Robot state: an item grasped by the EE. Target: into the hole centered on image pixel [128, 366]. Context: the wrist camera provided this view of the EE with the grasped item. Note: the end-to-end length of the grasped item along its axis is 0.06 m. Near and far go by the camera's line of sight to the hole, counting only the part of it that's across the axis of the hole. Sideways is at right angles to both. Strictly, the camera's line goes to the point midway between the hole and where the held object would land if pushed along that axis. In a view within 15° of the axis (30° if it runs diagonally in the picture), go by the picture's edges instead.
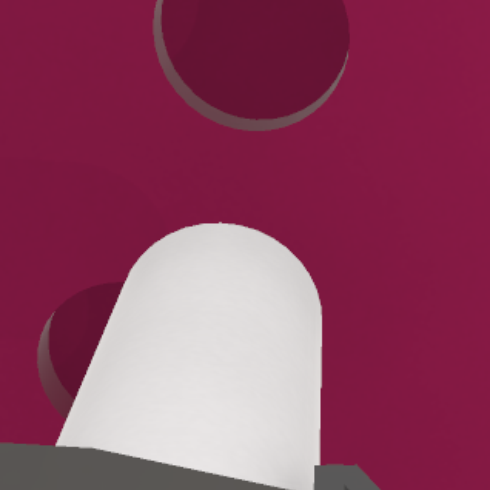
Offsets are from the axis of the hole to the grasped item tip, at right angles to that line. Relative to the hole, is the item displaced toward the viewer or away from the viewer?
Toward the viewer
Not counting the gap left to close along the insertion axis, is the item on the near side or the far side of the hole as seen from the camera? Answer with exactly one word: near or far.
near
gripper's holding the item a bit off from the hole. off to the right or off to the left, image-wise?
to the right
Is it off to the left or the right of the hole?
right
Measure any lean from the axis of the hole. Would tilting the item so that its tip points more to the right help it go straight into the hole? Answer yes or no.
yes
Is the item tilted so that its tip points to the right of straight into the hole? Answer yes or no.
no
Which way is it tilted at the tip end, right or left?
left
